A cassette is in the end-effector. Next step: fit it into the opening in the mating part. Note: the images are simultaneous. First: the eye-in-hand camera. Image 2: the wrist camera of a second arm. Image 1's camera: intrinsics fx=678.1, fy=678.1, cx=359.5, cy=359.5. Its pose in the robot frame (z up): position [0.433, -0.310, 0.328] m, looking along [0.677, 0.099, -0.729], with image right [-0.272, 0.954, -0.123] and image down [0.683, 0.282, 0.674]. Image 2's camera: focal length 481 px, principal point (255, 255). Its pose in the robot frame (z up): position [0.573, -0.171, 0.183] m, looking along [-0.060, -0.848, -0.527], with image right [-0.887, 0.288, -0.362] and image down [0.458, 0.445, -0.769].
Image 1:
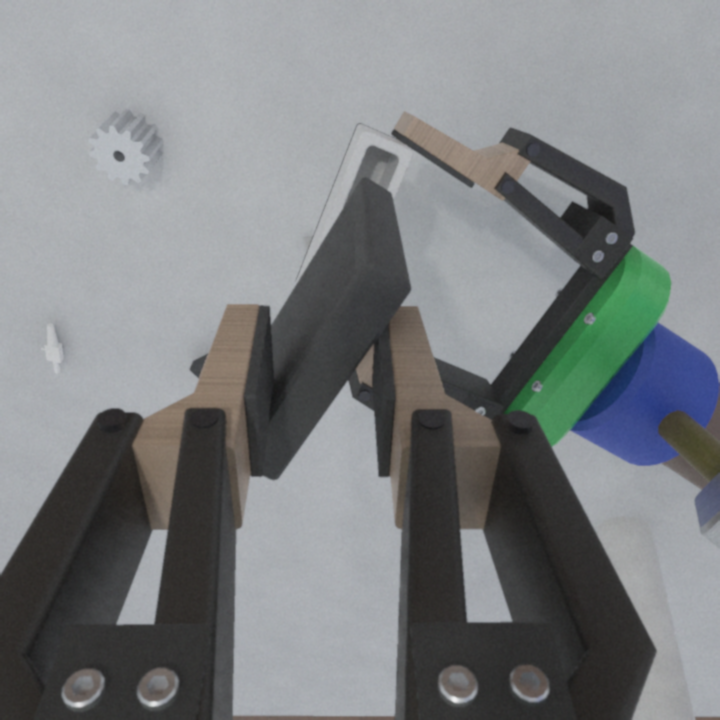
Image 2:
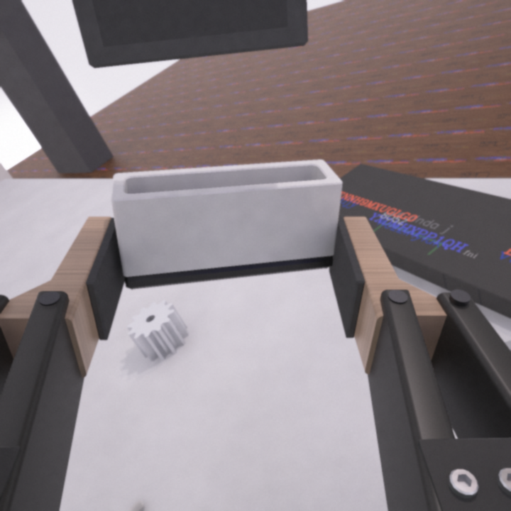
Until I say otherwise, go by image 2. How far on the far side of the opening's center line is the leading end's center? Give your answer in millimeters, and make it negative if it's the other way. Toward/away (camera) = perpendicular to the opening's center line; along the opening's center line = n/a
6.6
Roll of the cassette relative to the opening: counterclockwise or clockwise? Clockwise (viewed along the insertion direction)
clockwise
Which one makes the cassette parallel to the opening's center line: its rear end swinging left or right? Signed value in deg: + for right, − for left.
5.9
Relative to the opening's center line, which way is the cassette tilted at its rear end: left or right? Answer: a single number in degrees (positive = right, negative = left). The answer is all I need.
-5.9
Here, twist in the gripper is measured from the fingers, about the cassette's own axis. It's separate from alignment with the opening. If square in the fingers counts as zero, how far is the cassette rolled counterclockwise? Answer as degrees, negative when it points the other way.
-30.3
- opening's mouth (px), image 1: (351, 232)
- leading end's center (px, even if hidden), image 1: (327, 265)
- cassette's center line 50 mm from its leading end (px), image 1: (321, 341)
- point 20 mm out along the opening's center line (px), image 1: (354, 246)
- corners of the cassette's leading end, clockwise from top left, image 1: (364, 179), (389, 194), (295, 341), (271, 328)
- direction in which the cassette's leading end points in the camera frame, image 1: [-0.01, -0.48, 0.88]
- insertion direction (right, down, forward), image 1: [-0.07, -0.40, 0.91]
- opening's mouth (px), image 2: (227, 177)
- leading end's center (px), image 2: (199, 54)
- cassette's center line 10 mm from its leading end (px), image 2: (193, 12)
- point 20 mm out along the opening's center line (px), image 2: (225, 108)
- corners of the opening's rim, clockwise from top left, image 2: (125, 176), (316, 163), (328, 178), (124, 193)
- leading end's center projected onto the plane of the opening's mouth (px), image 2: (205, 169)
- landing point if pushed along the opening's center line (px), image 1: (325, 239)
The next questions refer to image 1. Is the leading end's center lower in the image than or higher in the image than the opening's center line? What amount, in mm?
lower, 2.3 mm
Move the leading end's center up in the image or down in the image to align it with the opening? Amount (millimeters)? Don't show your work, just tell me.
up, 2.3 mm
